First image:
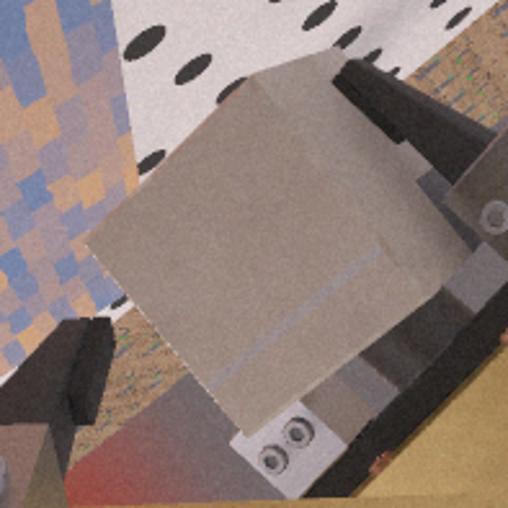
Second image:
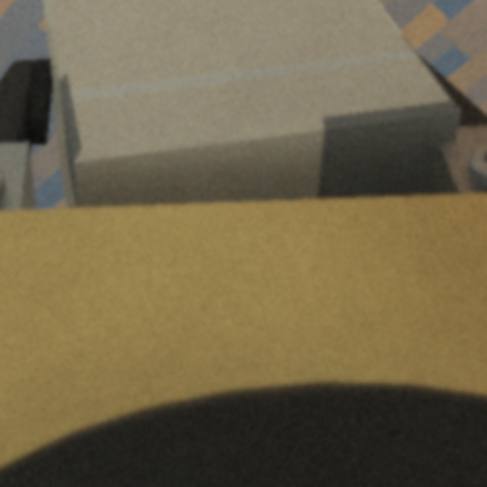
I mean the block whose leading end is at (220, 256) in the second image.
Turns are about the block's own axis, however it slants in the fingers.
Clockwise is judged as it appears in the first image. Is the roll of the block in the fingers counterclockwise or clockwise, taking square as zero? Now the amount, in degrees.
9° clockwise
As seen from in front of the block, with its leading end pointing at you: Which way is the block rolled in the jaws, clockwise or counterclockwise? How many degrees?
9° clockwise
